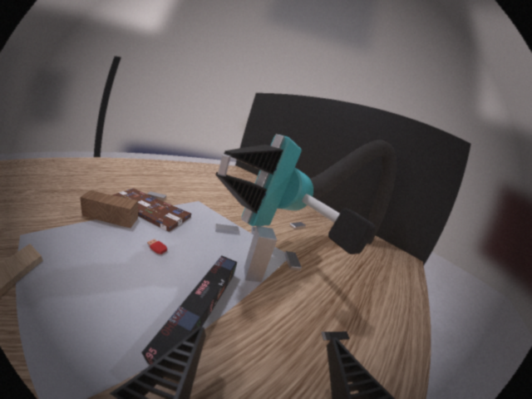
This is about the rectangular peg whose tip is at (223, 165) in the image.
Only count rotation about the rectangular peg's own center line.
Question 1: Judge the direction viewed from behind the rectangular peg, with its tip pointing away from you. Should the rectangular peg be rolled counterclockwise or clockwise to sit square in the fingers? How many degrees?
counterclockwise, 8 deg
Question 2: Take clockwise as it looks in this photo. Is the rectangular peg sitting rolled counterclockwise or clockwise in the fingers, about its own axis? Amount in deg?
counterclockwise, 8 deg
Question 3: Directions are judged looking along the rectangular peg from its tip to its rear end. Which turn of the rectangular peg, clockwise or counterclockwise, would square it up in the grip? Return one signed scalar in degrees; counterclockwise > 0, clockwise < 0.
-8
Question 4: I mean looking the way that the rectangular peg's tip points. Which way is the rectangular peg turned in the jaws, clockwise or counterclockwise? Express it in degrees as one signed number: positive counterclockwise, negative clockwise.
-8
